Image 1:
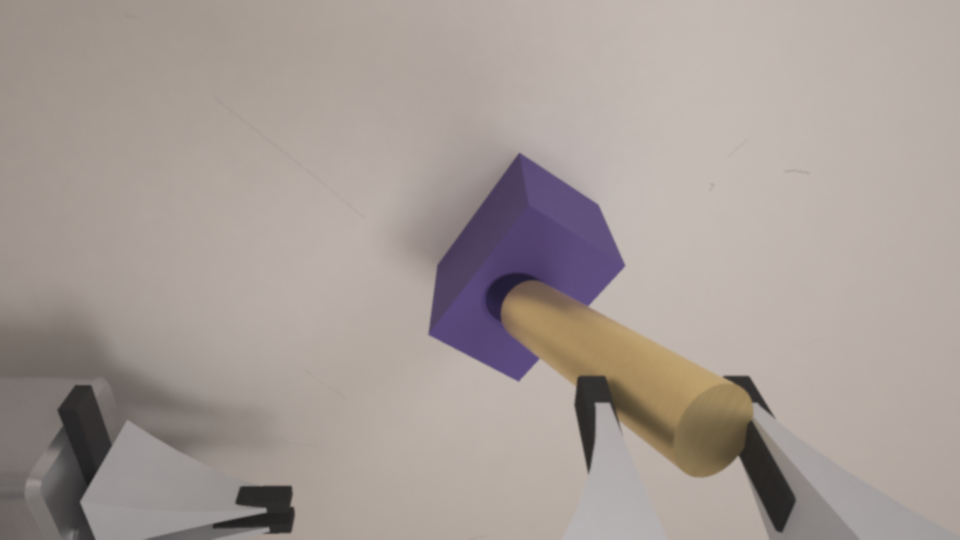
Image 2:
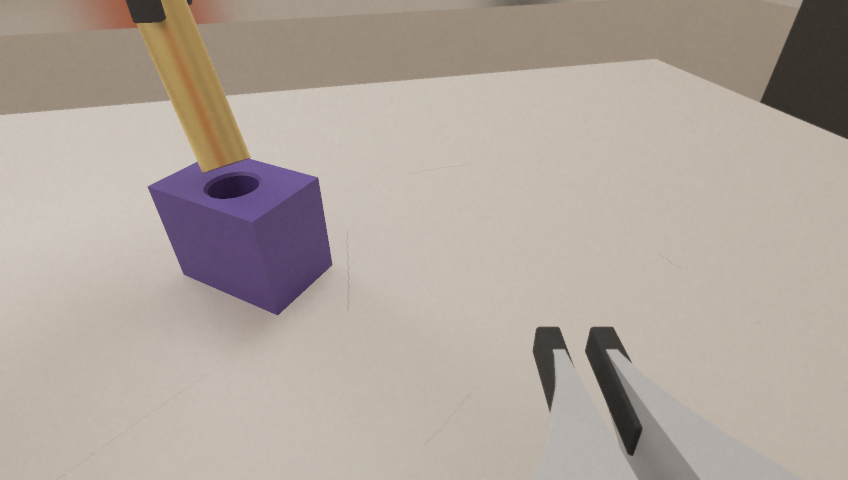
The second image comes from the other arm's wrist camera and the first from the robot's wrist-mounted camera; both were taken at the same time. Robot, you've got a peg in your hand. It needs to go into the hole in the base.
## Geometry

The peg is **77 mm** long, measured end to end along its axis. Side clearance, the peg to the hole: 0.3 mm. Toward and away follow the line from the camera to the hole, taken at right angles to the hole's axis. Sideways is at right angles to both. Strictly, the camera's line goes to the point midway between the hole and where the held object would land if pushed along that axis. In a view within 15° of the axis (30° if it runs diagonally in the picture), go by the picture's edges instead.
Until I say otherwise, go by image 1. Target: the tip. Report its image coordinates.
(529, 310)

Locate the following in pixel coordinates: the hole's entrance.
(516, 302)

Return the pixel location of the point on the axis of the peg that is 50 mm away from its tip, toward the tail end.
(628, 374)

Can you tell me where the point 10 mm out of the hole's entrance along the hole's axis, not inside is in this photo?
(517, 320)

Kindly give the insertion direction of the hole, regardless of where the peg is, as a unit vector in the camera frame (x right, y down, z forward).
[0.00, -0.51, 0.86]

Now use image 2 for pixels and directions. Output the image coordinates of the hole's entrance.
(232, 184)

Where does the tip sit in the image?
(227, 165)

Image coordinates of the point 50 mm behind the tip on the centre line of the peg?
(171, 35)

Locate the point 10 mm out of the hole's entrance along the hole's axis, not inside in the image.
(226, 161)

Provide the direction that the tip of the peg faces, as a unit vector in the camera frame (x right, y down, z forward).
[0.31, 0.92, 0.24]

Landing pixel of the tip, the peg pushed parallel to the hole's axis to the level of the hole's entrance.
(231, 180)

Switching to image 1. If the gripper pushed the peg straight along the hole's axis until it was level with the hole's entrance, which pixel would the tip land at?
(527, 298)

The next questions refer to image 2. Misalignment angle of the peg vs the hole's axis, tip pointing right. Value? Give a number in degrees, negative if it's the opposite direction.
7

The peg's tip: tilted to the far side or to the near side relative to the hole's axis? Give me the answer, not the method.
near side

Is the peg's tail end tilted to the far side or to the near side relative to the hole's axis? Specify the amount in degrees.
far side, 26°

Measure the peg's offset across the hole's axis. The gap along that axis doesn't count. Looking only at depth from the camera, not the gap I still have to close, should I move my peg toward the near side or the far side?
Toward the near side.

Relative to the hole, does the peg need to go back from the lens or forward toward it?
Forward toward the lens, 3.9 mm.
